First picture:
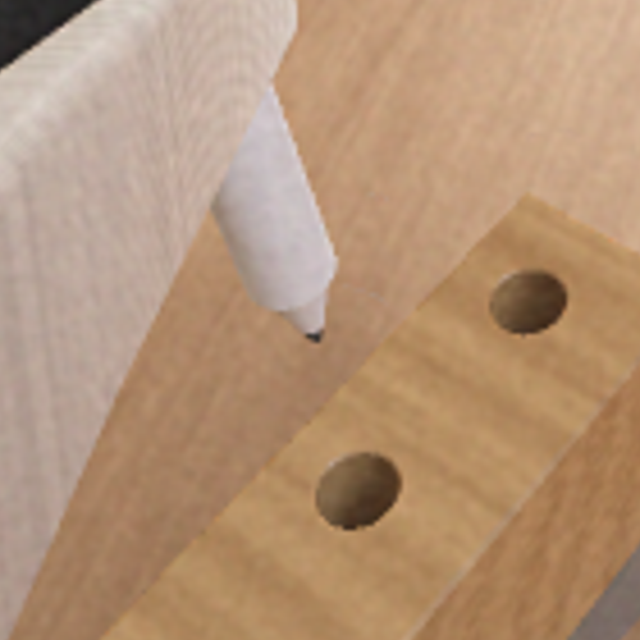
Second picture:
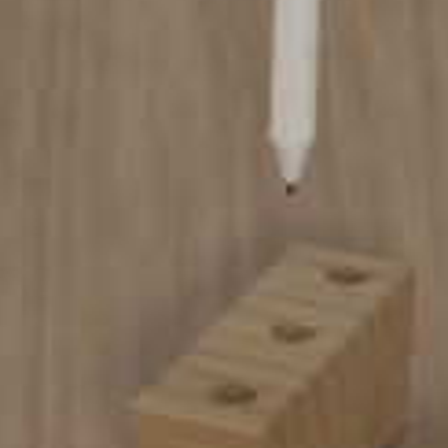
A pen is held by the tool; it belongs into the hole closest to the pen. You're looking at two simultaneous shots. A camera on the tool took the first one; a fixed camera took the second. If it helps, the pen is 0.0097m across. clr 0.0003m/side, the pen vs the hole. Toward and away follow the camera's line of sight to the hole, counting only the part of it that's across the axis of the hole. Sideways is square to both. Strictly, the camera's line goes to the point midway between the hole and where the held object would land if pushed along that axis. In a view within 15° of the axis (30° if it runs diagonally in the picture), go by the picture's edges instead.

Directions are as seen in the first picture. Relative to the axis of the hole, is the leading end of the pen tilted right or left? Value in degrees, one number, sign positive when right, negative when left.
2
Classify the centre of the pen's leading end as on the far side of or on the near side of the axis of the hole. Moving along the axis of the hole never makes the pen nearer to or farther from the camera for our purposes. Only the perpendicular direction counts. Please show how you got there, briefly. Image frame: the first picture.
The first picture: leading end at [317, 339], hole at [357, 489]
The second picture: leading end at [290, 195], hole at [294, 331]
Let g be the gap along the axis, d the offset away from the first picture's camera, and s the offset to the right in the first picture
s ≈ 1.0 mm
In the first picture it looks 16.8 mm out along the axis: 0.54 g + 0.84 d = 16.8
In the second picture it looks 29.7 mm out along the axis: 0.9 g - 0.35 d - 0.26 s = 29.7
Solving: g = 32.9 mm, d = -1.1 mm
So: near side
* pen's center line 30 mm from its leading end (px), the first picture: [251, 174]
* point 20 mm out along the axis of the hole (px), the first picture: [327, 399]
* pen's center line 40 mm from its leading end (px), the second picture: [297, 20]
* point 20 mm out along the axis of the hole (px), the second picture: [295, 249]
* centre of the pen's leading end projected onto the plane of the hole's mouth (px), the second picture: [287, 330]
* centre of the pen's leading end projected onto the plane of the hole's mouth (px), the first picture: [367, 493]
